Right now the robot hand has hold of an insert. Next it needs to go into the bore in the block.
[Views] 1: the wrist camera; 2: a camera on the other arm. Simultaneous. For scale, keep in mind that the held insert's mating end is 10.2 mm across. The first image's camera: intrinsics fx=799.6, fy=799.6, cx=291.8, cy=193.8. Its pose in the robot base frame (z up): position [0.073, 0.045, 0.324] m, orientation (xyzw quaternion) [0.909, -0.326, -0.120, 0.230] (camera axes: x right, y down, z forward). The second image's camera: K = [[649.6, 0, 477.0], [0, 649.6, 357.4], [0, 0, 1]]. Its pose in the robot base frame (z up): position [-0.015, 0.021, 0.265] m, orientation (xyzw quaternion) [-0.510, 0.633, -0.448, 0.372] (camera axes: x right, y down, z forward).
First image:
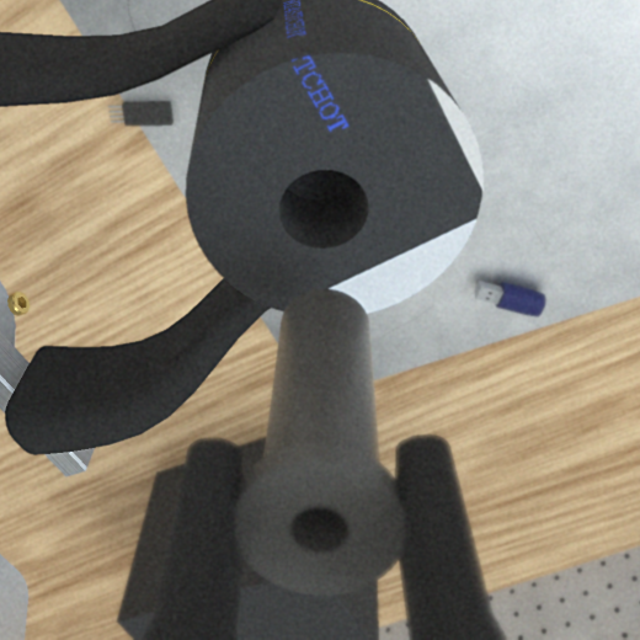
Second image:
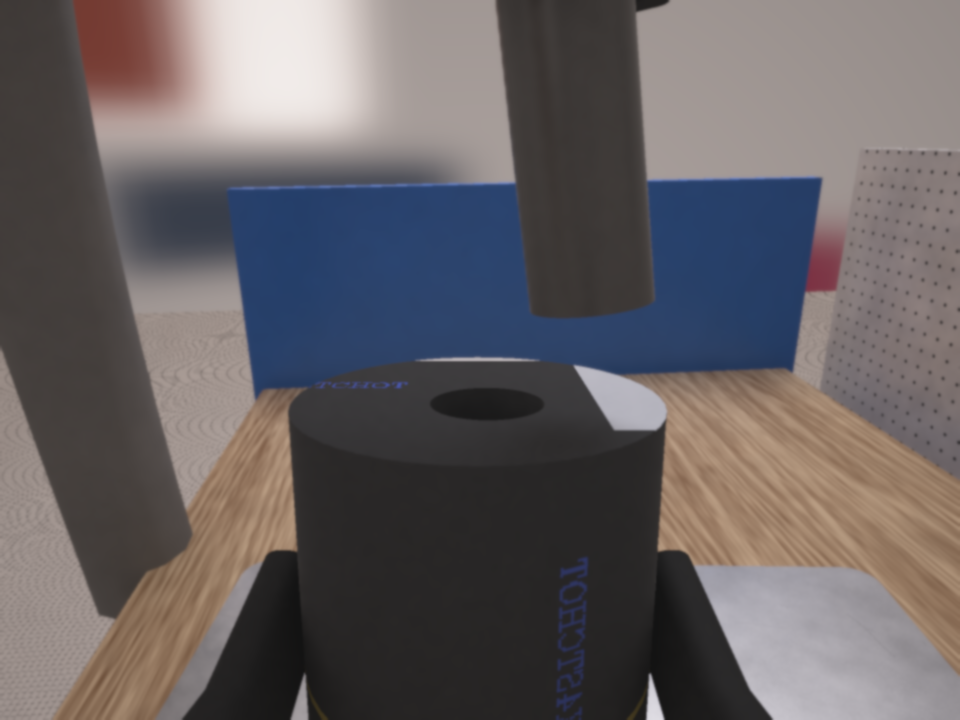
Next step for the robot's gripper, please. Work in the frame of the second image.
Swing the insert's tail end 7.3 degrees right and 2.4 degrees to the far side, pivoting on its tip. Move the insert 9 mm left and 4 mm to the far side. Then guide it straight in.
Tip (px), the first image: [325, 328]
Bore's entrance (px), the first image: [323, 210]
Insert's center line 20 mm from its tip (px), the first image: [322, 443]
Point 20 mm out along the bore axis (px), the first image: [338, 308]
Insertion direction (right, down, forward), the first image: [-0.04, -0.46, 0.89]
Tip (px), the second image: [591, 304]
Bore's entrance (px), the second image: [487, 402]
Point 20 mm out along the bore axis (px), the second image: [487, 182]
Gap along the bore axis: 10 mm
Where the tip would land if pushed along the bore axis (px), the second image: [586, 419]
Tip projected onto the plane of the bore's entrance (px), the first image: [319, 279]
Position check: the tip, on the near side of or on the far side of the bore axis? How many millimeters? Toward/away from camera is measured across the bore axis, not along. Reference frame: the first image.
10 mm to the far side
